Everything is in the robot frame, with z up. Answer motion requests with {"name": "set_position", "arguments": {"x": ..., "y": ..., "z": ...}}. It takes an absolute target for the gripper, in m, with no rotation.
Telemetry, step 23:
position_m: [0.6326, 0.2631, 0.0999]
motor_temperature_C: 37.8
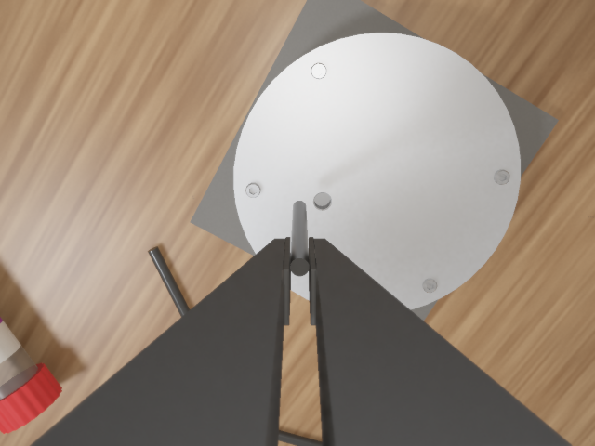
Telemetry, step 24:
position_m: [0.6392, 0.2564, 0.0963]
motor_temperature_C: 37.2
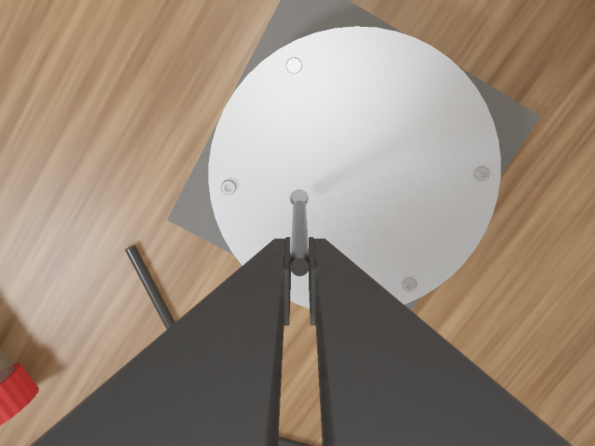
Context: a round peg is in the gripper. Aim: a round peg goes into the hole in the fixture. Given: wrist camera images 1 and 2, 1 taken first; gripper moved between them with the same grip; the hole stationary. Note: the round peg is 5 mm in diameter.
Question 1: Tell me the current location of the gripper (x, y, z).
[0.6392, 0.2564, 0.0963]
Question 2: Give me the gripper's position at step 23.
[0.6326, 0.2631, 0.0999]
